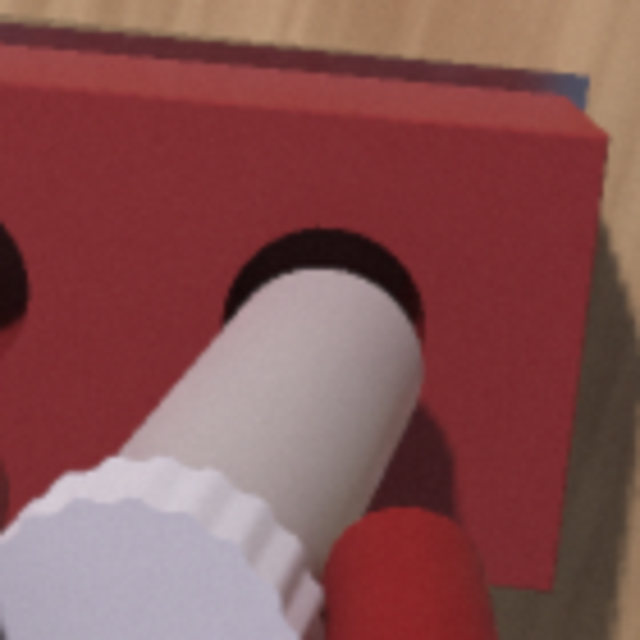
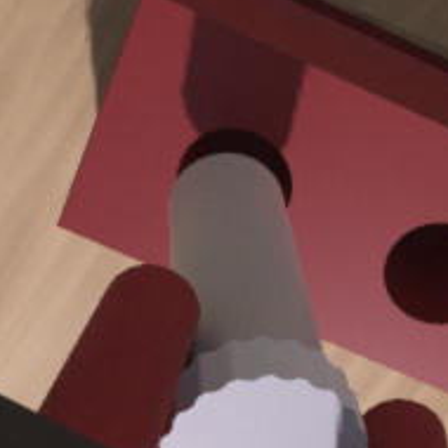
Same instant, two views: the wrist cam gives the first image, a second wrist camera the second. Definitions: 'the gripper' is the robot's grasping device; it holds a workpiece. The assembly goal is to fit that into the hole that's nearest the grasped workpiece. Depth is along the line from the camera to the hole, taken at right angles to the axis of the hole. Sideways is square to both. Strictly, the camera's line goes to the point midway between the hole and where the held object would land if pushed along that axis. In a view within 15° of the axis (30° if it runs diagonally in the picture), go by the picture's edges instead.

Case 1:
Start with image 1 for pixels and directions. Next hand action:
Swing the workpiece's back end 12° right and 3° up in the image, pivoting on its tip. Move the workpiece 0.8 mm up in the image. Then guide it straight in.
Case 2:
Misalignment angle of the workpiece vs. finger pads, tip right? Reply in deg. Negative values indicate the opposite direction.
12
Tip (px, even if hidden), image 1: (325, 362)
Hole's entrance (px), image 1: (323, 327)
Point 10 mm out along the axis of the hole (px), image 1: (326, 351)
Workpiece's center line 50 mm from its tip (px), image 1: (196, 561)
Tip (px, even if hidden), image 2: (226, 204)
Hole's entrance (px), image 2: (234, 183)
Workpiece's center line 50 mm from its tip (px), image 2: (250, 373)
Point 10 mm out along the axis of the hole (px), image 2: (224, 206)
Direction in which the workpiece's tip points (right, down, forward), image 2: [-0.14, -0.46, 0.88]
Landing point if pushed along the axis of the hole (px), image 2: (236, 179)
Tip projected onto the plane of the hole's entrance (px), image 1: (322, 335)
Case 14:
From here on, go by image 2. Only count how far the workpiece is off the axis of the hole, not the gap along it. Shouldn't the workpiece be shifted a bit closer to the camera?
No
